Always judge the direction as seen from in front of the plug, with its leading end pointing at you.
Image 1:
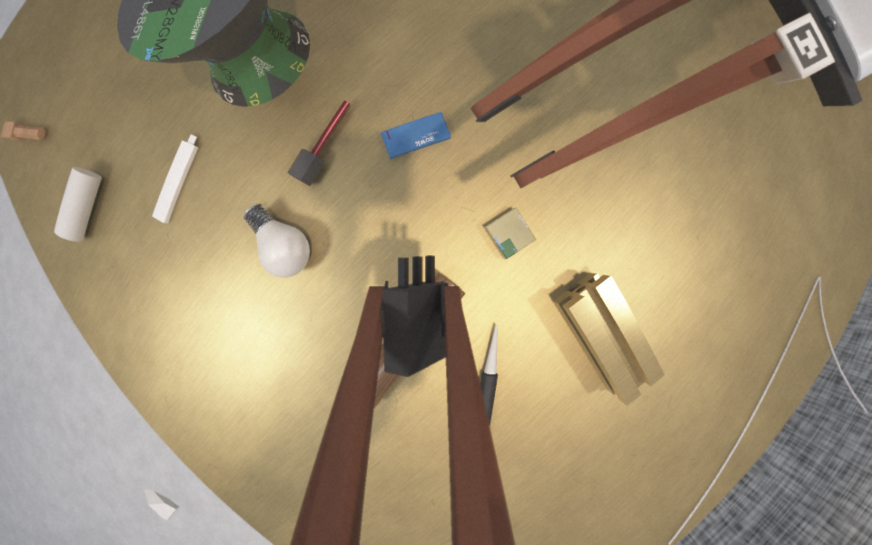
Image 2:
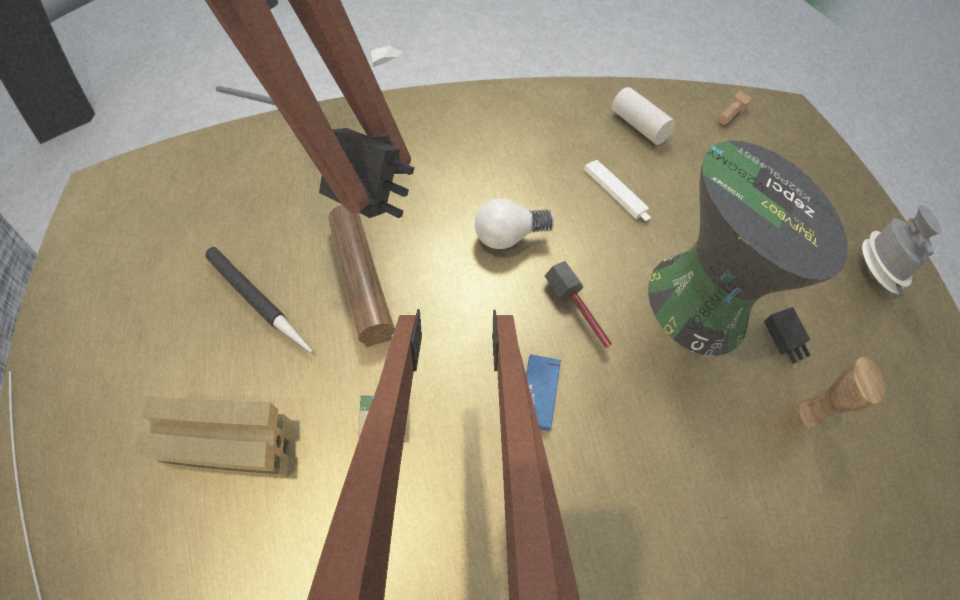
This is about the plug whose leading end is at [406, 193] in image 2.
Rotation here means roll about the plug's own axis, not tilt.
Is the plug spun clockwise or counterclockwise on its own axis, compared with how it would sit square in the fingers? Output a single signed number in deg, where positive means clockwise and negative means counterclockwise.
+30
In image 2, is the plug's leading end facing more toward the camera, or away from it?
Toward
